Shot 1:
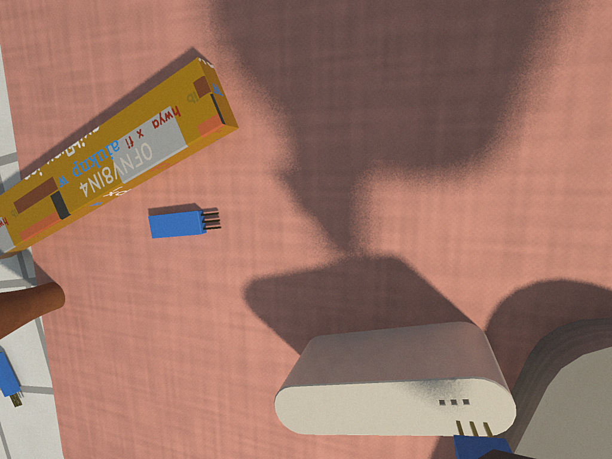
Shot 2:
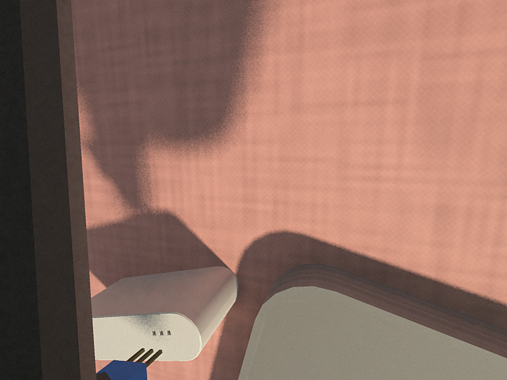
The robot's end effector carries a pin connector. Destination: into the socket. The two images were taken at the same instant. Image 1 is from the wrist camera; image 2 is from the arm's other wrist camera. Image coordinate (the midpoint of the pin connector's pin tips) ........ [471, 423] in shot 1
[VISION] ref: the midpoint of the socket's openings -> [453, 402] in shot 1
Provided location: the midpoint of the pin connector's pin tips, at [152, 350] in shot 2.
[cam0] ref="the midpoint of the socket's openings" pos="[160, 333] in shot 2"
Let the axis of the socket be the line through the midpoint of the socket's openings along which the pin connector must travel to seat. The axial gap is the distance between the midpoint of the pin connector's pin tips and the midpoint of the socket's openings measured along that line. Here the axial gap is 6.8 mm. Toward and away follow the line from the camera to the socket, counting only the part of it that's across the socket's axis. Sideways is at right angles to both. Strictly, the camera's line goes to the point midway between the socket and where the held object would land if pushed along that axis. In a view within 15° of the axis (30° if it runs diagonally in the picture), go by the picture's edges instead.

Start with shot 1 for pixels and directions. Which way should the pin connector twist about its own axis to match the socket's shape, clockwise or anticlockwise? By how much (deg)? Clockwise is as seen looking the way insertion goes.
7° anticlockwise
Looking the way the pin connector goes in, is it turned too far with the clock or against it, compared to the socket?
With it
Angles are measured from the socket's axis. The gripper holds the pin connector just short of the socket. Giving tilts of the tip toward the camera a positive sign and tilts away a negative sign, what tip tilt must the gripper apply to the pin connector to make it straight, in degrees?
+9°
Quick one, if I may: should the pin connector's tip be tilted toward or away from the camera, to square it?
Toward
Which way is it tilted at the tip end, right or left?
left
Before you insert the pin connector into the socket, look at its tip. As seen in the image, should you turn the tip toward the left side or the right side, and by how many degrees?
The right side, 4 degrees
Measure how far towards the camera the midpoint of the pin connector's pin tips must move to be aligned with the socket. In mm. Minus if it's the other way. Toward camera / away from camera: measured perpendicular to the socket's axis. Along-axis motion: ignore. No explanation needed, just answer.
-0.2
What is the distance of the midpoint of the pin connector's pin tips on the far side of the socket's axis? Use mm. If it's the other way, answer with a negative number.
-0.2
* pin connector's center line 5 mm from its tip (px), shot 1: [476, 438]
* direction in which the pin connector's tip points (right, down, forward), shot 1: [0.28, 0.01, 0.96]
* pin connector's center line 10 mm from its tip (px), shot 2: [121, 376]
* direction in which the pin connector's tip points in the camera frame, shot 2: [0.28, 0.01, 0.96]
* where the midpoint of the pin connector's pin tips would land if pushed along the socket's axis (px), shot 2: [168, 332]
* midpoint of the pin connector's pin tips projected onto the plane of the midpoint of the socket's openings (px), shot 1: [466, 401]
